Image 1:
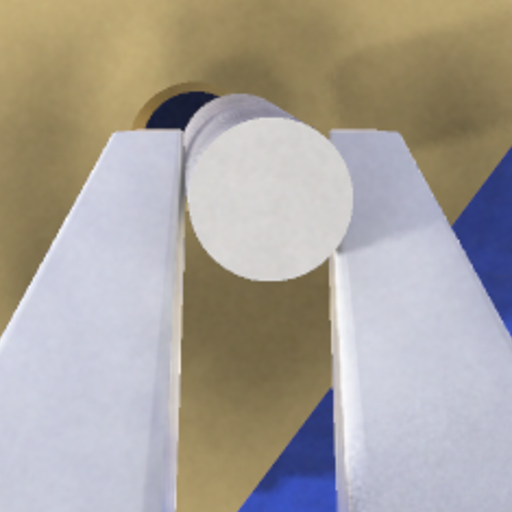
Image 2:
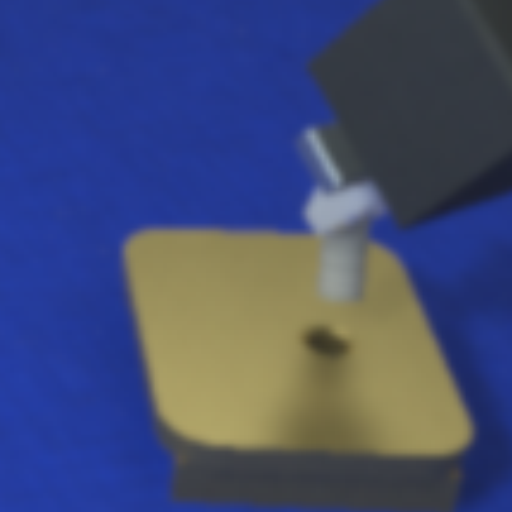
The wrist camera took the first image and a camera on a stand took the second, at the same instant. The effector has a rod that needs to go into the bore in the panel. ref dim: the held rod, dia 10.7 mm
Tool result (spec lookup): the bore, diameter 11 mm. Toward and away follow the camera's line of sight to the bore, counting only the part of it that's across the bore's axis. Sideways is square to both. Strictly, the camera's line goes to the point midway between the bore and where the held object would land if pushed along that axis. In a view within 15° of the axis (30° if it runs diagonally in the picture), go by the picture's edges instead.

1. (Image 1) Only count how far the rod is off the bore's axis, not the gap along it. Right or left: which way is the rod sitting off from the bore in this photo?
right
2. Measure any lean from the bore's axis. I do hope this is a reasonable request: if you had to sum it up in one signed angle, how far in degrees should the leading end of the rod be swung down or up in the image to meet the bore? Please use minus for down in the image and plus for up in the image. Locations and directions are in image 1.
+10.4°
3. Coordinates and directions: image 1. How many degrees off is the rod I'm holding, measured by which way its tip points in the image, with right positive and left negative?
-4.0°
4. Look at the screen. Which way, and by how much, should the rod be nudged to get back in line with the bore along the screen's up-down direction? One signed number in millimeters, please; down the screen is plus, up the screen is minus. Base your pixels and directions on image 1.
+2 mm
